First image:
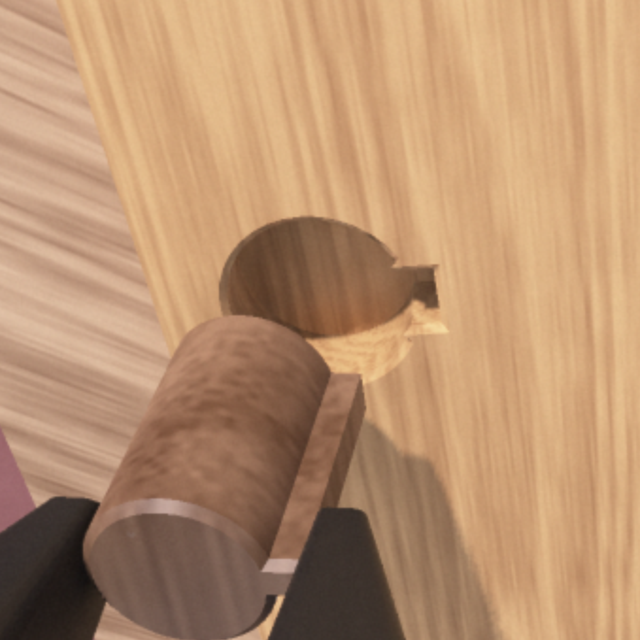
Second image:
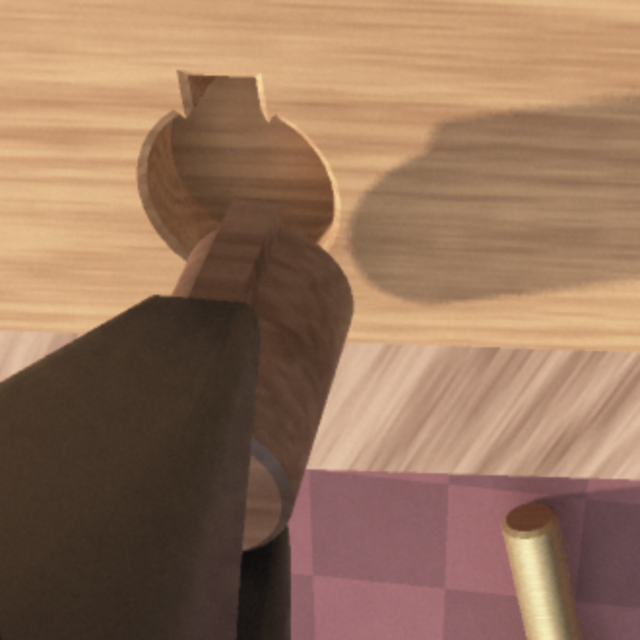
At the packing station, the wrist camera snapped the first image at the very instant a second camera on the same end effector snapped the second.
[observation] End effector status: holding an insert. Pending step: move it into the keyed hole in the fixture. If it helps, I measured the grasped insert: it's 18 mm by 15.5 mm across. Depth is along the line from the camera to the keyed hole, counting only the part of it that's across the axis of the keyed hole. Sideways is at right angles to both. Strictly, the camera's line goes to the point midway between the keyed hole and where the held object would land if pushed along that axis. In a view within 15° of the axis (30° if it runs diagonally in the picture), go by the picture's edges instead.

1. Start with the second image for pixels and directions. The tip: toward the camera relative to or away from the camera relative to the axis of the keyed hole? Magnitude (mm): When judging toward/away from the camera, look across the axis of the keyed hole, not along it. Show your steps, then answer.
The second image: tip at (272, 289), keyed hole at (239, 196)
The first image: tip at (257, 382), keyed hole at (320, 307)
Let g be the gap along the axis, d the offset away from the second image's camera, and s the offset to the right in the second image
s ≈ 6.4 mm
In the second image it looks 5.9 mm out along the axis: 0.5 g + 0.87 d - 0.04 s = 5.9
In the first image it looks 8.1 mm out along the axis: 0.53 g - 0.19 d + 0.83 s = 8.1
Solving: g = 6.5 mm, d = 3.4 mm
Answer: 3.4 mm away
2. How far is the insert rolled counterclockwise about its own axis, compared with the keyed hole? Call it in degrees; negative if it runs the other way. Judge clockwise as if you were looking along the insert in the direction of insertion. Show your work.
Across its tip, its midline runs from (197, 282) to (346, 295)
Matched to the keyed hole, that would run from (198, 286) to (345, 292)
So it's rolled about 3° clockwise
Answer: -3
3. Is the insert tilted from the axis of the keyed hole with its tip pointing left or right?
left
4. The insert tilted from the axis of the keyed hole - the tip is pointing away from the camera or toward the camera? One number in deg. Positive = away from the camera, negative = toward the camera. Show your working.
Tip at (272, 289)
10 mm back along its center line: (247, 353)
If it were straight, that would be at (246, 343)
The difference has a component of 9.3 px away from the camera
At about 9.26 px/mm, that's 9.3 / 9.26 = 1.0 mm
Its rear end leans asin(1.0 / 10) = 6° that way, so its tip points toward the camera
Answer: -6
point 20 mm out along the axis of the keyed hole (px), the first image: (301, 430)
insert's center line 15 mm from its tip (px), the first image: (219, 479)
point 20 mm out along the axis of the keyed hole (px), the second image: (181, 299)
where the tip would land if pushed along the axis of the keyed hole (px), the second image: (287, 256)
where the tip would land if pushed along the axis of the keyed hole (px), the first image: (265, 344)
